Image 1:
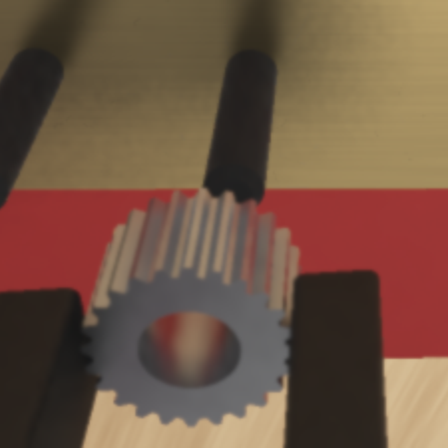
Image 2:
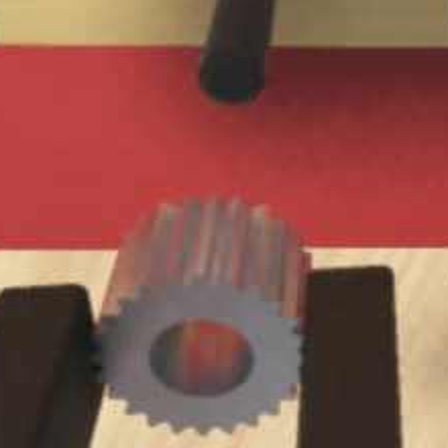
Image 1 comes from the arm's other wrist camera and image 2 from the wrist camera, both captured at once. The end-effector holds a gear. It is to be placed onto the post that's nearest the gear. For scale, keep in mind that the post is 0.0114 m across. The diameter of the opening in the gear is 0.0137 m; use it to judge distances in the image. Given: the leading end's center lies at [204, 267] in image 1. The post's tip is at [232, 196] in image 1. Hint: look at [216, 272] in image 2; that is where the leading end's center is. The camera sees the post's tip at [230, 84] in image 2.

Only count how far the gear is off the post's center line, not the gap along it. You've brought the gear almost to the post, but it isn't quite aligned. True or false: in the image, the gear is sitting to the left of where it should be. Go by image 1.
True
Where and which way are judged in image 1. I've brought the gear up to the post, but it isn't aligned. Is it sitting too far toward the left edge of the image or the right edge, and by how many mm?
The left edge, 2.8 mm
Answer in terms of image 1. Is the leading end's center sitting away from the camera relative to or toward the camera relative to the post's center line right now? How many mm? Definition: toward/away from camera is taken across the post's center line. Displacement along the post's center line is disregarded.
11.5 mm toward
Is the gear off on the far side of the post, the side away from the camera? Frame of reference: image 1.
No
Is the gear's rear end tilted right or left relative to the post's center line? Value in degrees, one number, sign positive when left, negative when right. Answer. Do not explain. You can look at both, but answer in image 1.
0
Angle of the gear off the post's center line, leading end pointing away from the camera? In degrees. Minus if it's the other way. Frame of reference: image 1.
0
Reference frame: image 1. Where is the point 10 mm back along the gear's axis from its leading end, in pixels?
[195, 315]
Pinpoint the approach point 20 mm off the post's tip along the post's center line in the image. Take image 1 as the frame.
[221, 271]
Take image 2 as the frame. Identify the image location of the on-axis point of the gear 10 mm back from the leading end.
[207, 323]
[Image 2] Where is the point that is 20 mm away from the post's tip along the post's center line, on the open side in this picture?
[216, 154]
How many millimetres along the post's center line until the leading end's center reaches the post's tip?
32.6 mm
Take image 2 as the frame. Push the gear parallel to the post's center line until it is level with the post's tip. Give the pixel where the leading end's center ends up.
[237, 142]
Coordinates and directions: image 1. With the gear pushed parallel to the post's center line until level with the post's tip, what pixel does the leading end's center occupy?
[225, 141]
